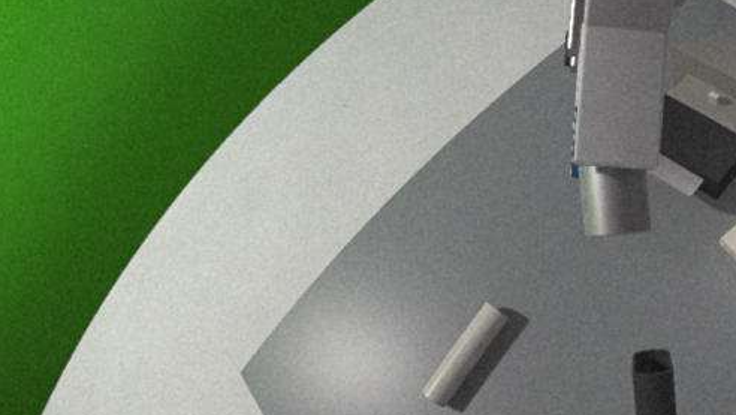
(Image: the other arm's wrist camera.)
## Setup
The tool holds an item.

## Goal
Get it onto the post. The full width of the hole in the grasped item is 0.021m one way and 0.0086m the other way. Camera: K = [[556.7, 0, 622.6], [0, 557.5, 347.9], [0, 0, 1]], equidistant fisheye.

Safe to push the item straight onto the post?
Not yet. Twist the item 8° clockwise, as seen from its tail end. Move the item 4.7 mm to the right and 6.3 mm toward the viewer. Then guide it straight on.
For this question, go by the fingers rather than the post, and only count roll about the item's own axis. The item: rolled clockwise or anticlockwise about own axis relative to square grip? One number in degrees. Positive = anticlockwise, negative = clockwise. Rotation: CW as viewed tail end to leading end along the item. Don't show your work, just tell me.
0
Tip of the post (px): (651, 361)
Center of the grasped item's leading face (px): (616, 233)
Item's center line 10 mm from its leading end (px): (611, 184)
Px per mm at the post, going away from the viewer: 1.3
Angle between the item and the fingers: 9°
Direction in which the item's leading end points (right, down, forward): [0.09, 0.97, 0.22]
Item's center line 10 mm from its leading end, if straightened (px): (611, 184)
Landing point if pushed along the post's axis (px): (628, 355)
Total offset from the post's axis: 7.9 mm
